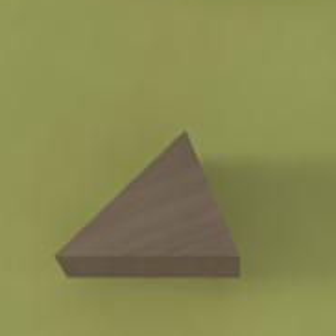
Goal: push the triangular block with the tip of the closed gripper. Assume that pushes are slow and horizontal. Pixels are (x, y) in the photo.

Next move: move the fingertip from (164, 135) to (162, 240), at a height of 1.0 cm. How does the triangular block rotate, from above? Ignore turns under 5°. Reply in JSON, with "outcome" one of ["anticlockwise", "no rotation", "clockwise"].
{"outcome": "clockwise"}
